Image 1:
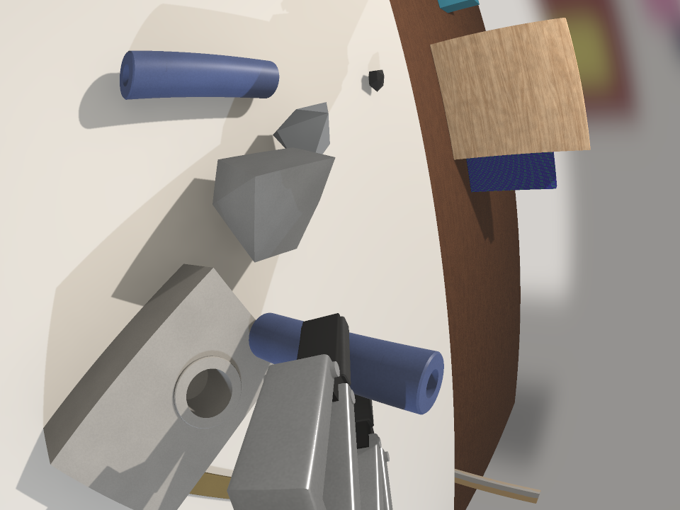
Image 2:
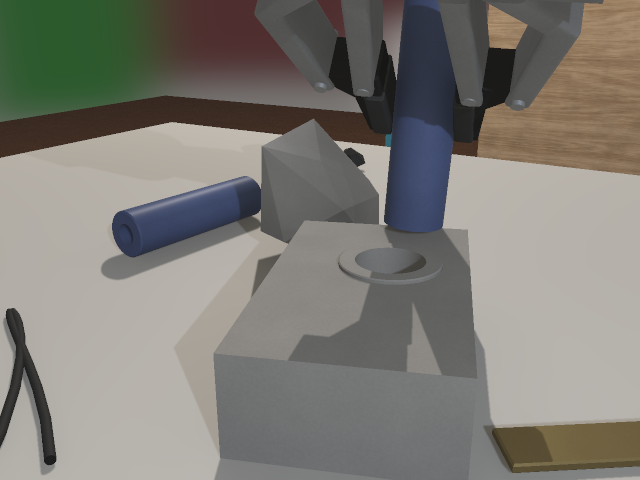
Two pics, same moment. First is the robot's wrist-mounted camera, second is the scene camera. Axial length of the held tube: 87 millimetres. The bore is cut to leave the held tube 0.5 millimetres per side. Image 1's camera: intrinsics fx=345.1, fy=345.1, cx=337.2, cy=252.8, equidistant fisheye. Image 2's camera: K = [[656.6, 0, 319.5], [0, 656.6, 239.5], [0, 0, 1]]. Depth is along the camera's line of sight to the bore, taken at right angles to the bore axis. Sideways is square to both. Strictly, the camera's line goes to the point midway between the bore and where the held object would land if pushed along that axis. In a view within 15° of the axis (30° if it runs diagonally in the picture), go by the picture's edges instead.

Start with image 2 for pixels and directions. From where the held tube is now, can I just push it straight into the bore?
No. Tilt the held tube's rear end 3 deg left, pivoting on its leading end. Shift the held tube 0.79 cm left and 4.04 cm toward the camera. Then push it straight in.
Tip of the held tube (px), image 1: (267, 335)
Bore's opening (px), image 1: (210, 393)
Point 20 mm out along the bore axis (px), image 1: (233, 409)
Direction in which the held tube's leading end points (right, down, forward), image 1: [-0.79, -0.06, 0.61]
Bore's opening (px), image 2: (390, 260)
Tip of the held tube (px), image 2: (413, 222)
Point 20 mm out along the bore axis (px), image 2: (392, 204)
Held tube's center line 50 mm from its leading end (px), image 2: (426, 97)
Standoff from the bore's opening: 0.08 cm
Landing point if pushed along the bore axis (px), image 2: (413, 224)
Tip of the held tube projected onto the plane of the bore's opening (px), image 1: (266, 335)

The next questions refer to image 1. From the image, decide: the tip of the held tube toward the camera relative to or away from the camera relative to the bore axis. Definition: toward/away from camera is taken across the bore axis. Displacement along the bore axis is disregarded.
Away

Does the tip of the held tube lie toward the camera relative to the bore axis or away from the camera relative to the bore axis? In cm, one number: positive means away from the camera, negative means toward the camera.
1.63

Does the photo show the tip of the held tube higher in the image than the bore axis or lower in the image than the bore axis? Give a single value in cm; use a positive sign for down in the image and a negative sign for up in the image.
-3.78

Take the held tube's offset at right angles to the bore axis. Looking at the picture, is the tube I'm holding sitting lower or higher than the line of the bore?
higher

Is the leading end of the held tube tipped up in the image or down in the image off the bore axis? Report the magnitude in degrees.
0 deg
